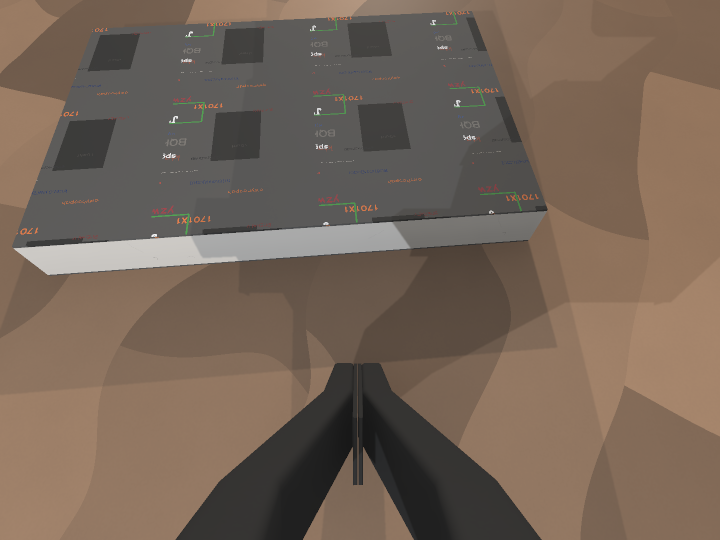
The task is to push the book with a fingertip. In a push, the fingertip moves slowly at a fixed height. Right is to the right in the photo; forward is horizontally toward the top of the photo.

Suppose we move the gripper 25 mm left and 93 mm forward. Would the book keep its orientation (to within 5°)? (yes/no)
yes

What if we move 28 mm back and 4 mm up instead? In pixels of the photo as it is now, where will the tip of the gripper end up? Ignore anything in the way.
[357, 483]
